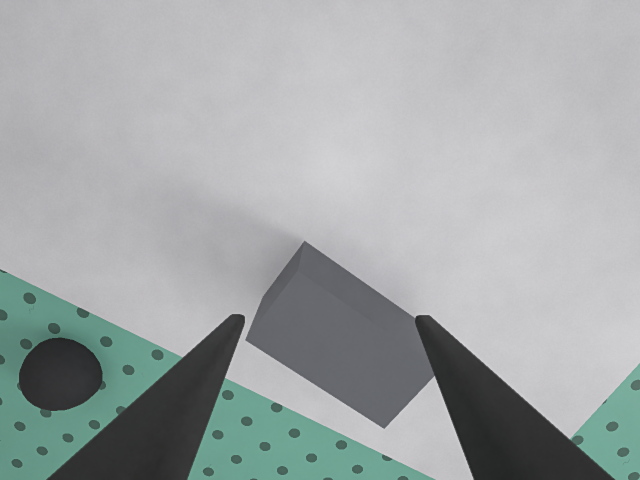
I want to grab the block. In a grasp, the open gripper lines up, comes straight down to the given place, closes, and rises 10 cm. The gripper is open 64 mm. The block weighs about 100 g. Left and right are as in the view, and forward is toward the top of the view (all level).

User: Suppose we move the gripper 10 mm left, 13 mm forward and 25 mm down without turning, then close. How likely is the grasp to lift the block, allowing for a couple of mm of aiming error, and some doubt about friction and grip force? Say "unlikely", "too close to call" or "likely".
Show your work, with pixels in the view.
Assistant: Open fingertips: [231, 265] and [380, 265]
Their height above the table: 26 mm
Way in: clear.
The fingers overlap it by 17 mm from their tips.
They meet a corner or a slope.
That's too steep for friction to hold.
Answer: unlikely

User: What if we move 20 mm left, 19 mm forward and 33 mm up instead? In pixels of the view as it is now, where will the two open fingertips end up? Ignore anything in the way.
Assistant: [145, 314] and [373, 315]
